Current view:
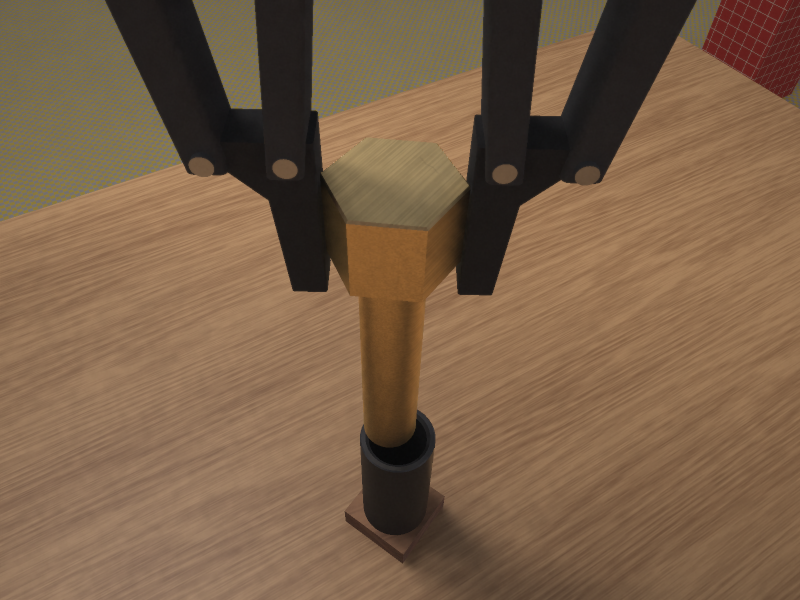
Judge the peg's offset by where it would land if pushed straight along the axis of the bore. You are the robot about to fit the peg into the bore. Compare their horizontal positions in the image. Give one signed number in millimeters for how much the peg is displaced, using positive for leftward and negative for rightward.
+2.6 mm
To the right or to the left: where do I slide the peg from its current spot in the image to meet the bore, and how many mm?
To the right, 2.6 mm
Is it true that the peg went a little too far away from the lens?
Yes
